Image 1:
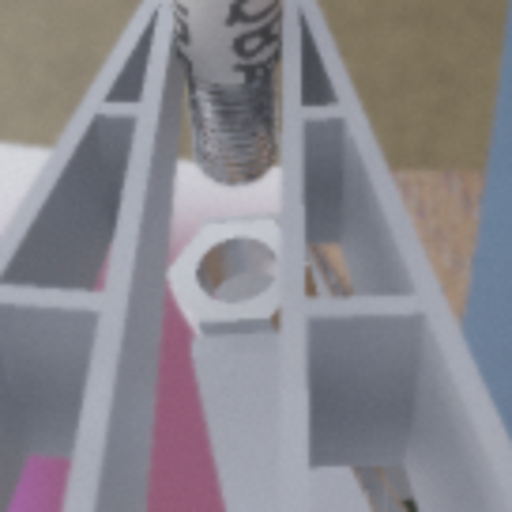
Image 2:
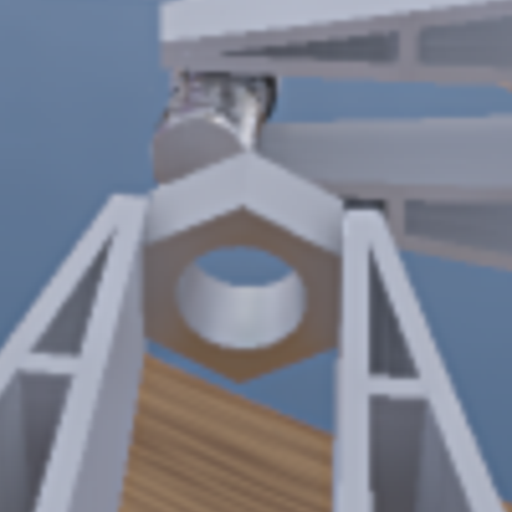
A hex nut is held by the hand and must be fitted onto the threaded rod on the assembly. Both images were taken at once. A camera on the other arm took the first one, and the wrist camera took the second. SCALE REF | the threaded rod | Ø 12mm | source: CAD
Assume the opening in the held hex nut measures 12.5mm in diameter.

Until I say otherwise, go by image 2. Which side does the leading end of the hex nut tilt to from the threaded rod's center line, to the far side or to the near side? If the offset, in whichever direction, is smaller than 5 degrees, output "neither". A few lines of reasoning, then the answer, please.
If it were straight, the hex nut would be seen about 26° from end-on
It's seen about 35° from end-on
Its tail end leans 35 - 26 = 9° to the far side, so its leading end points to the near side
So: Near side

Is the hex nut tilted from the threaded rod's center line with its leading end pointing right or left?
Left

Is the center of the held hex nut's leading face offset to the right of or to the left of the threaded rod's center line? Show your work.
Leading end at (246, 239), threaded rod at (199, 161)
Gap along the axis ≈ 19.8 mm
Pushed straight on, it lands at (263, 165)
Its miss has a component of 62.6 px right
Scale that way ≈ 8.78 px/mm
Offset = 62.6 / 8.78 = 7.1 mm
So: Right
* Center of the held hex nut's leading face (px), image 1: (236, 269)
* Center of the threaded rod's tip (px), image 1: (235, 156)
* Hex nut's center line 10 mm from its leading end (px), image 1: (248, 303)
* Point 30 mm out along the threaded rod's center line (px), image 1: (240, 264)
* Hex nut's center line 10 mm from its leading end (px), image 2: (240, 297)
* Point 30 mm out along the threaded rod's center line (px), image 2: (160, 279)
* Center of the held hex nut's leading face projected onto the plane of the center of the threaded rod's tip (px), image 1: (232, 197)

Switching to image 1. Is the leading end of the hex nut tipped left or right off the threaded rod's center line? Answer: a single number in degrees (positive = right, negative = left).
-9

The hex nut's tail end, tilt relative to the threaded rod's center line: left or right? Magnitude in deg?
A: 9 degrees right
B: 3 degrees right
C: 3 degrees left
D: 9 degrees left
A
